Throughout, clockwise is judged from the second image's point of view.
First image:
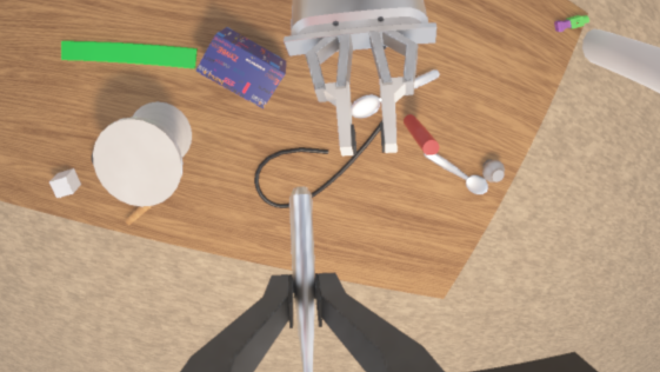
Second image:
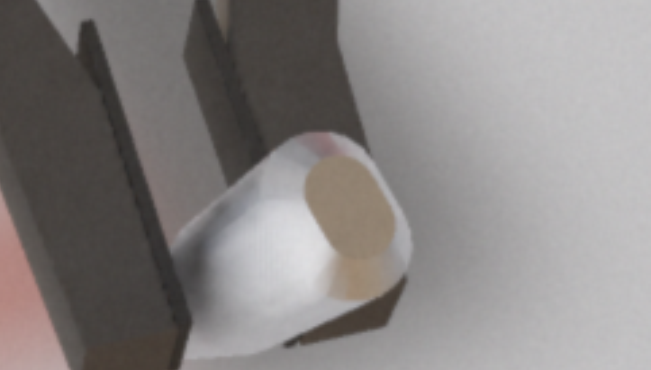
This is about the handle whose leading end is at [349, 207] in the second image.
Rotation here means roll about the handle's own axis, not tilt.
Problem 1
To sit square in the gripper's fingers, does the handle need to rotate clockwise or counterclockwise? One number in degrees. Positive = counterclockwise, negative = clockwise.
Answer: -15
